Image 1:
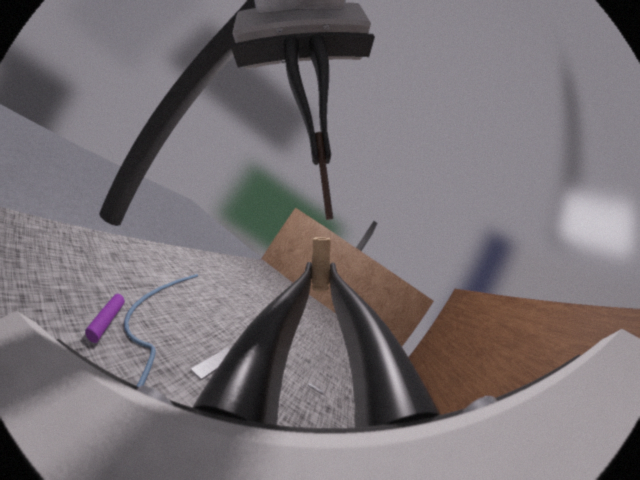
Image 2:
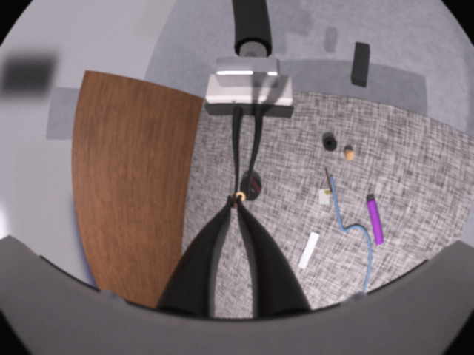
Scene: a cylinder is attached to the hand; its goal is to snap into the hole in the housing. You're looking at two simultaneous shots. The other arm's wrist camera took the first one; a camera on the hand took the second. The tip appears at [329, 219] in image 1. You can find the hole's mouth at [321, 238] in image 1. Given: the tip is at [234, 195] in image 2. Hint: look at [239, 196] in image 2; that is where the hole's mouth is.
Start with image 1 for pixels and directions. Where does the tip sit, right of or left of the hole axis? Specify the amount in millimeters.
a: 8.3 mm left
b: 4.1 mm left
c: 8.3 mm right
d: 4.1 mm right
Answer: d
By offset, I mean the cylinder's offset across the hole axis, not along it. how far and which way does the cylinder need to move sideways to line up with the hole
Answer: 4.1 mm left
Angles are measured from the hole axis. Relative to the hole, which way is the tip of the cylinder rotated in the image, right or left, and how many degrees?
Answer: Right, 8 degrees
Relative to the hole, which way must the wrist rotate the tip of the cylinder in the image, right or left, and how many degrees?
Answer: Left, 8 degrees
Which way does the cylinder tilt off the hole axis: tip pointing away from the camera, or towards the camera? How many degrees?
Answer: towards, 6°
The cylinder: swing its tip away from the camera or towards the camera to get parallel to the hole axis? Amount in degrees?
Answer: away, 6°
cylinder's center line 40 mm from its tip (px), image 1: [320, 148]
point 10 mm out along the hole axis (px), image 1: [321, 219]
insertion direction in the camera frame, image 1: [-0.02, 0.99, 0.12]
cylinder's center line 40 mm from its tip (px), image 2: [234, 203]
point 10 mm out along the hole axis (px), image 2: [238, 196]
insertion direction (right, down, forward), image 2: [0.12, 0.08, 0.99]
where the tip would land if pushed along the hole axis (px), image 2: [235, 195]
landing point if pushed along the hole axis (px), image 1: [329, 238]
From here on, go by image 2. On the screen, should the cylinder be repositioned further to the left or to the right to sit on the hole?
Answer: It should be repositioned further to the right.
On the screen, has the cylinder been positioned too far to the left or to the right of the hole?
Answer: It has been positioned too far to the left.
